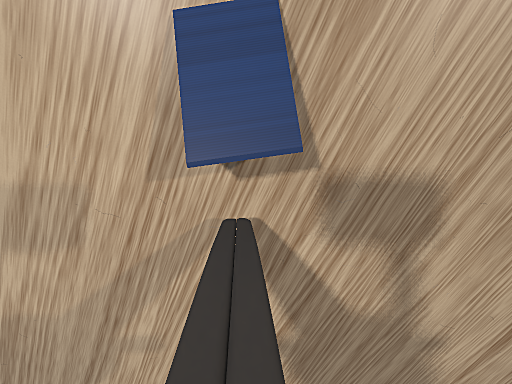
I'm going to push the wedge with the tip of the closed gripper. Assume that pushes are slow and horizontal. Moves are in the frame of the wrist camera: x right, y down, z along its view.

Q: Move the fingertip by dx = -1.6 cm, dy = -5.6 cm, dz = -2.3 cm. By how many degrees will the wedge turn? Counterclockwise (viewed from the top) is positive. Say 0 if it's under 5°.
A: -39

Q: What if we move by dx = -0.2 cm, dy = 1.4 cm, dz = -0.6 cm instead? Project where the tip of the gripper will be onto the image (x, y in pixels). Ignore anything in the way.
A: (231, 251)

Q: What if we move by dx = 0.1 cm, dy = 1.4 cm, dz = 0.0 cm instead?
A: (238, 248)
